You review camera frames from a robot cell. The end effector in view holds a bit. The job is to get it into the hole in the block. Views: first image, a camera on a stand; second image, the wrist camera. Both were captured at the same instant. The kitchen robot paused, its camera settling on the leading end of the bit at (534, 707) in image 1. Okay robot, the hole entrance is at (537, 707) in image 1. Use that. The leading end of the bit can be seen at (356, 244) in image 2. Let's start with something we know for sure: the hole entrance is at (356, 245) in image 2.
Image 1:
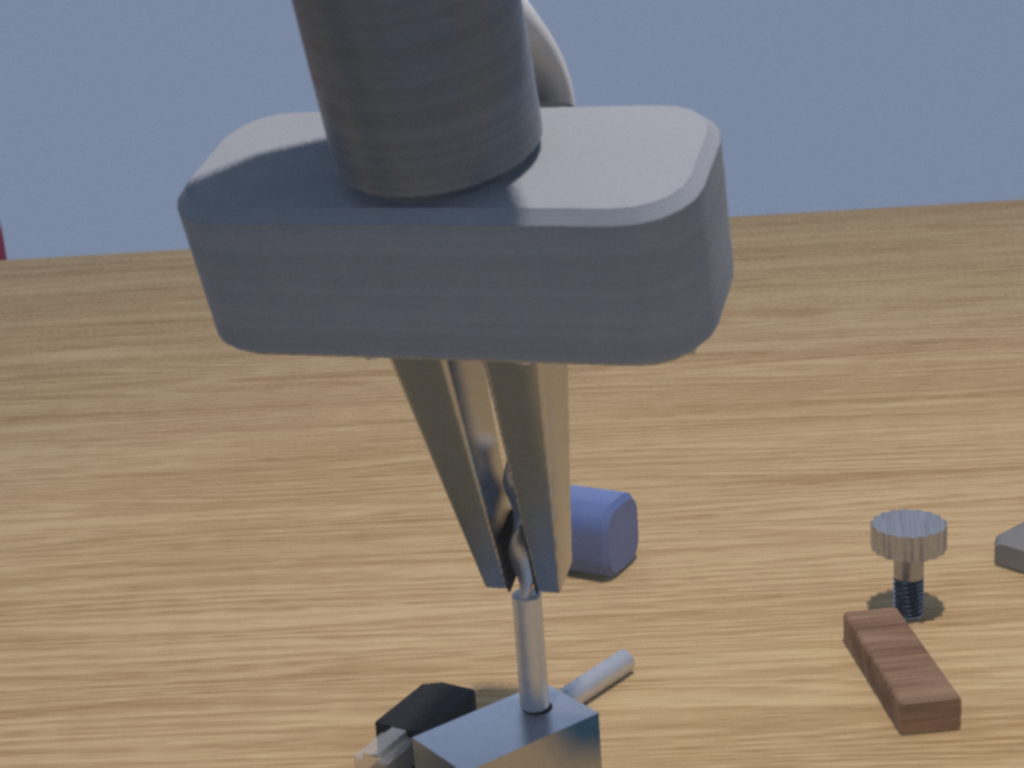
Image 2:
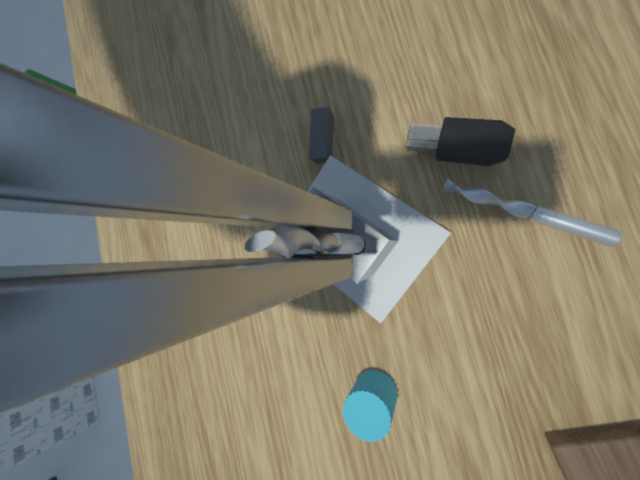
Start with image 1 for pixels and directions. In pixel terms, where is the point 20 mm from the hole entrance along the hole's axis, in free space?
(532, 634)
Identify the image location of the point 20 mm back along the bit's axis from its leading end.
(529, 634)
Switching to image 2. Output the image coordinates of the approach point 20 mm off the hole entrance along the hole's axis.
(342, 245)
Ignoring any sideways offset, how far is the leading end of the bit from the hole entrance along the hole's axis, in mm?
0.2 mm
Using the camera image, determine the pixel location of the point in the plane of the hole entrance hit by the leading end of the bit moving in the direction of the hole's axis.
(356, 244)
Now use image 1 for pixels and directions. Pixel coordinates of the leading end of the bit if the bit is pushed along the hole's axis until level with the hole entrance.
(534, 707)
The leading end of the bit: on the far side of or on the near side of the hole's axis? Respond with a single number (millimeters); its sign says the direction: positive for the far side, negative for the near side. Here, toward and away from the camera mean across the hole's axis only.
0.0
